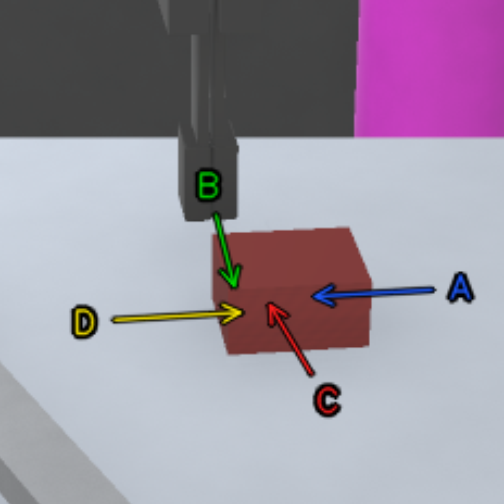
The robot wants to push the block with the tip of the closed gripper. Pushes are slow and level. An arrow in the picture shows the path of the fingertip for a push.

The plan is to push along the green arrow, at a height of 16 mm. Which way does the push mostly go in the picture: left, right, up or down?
down

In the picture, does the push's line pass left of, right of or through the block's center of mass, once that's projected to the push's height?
Left of it

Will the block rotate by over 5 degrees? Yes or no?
Yes
